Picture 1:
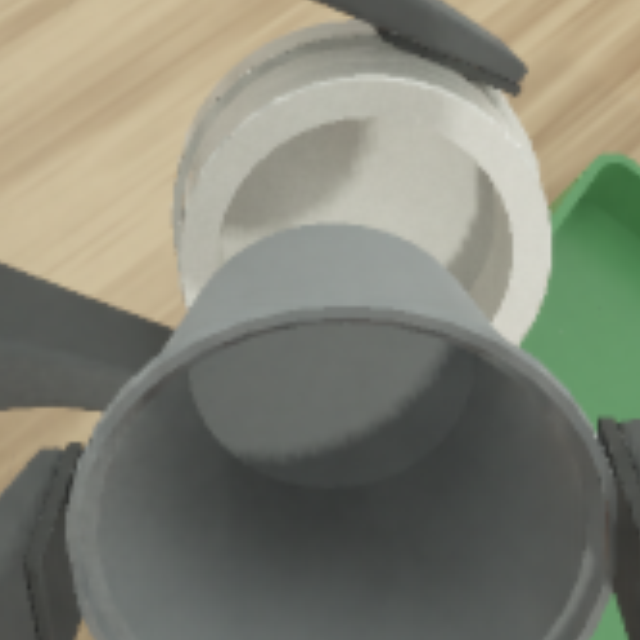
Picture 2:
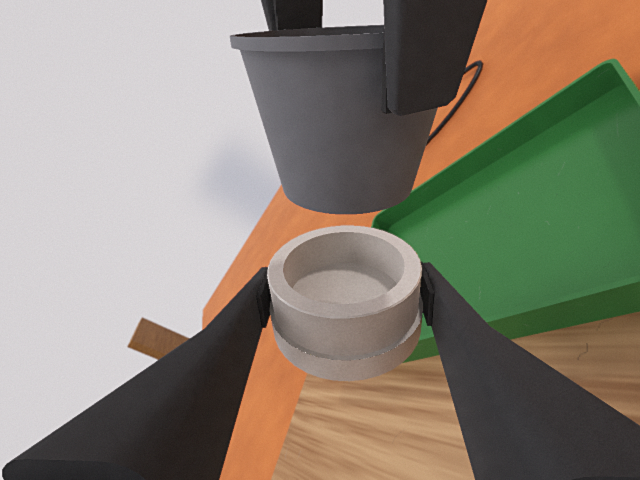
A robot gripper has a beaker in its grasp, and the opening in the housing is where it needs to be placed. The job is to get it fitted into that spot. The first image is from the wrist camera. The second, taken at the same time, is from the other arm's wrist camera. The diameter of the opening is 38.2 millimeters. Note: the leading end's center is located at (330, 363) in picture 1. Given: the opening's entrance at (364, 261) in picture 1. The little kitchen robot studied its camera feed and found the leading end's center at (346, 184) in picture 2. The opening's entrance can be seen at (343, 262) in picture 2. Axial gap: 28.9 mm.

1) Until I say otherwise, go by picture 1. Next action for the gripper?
Move the beaker 5.7 mm to the right. Then guide it straight in.
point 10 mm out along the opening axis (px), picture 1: (370, 293)
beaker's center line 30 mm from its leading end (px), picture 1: (339, 524)
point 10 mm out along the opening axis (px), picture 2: (341, 235)
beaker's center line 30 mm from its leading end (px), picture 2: (346, 54)
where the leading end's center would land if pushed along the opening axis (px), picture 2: (350, 272)
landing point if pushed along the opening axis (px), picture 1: (319, 261)
